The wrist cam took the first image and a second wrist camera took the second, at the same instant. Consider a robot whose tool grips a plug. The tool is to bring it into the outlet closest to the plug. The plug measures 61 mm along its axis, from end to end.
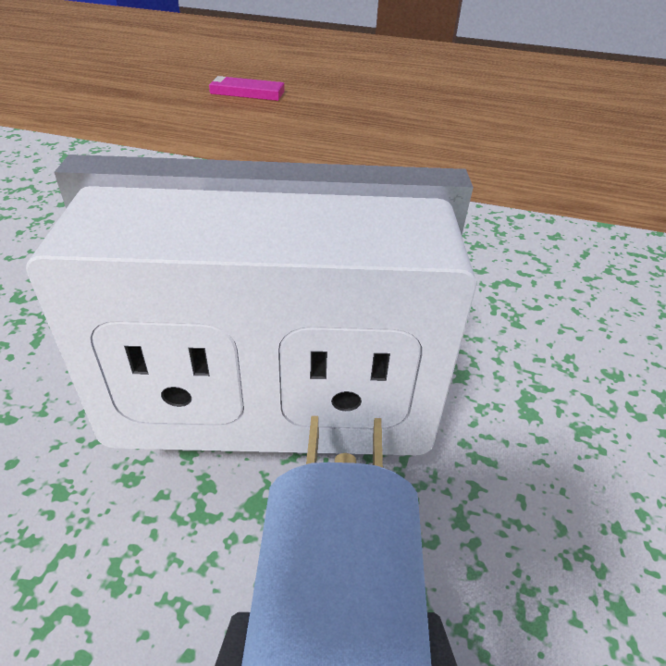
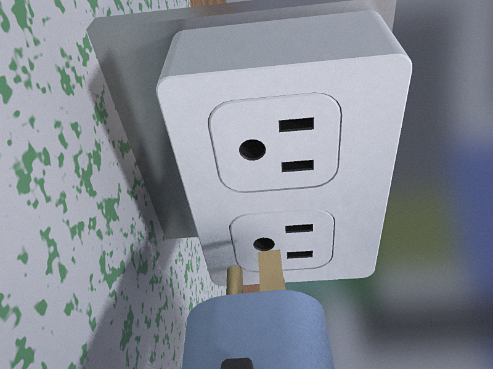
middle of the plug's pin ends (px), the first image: (345, 441)
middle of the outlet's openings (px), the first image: (347, 383)
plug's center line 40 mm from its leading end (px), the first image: (338, 645)
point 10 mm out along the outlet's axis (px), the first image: (348, 420)
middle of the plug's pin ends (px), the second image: (254, 267)
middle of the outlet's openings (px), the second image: (282, 243)
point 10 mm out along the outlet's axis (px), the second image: (285, 270)
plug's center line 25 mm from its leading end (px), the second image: (257, 348)
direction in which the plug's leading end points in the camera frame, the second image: [-0.02, -0.64, 0.77]
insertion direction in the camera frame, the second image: [0.00, -0.68, 0.74]
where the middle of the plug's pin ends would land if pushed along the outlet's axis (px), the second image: (254, 244)
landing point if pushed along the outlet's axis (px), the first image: (345, 410)
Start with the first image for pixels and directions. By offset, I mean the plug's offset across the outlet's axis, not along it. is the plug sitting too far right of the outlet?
no
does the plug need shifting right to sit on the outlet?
yes
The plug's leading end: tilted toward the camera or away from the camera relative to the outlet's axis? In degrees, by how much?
away, 1.5°
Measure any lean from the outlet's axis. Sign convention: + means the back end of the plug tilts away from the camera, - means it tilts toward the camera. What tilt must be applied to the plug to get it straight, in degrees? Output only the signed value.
+1.5
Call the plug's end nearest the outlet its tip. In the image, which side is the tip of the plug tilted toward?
Right
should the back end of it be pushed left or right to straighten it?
right
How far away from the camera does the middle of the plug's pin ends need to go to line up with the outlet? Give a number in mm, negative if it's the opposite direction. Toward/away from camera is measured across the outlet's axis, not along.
-8.9
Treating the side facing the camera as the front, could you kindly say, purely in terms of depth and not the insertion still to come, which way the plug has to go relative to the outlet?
Toward the front
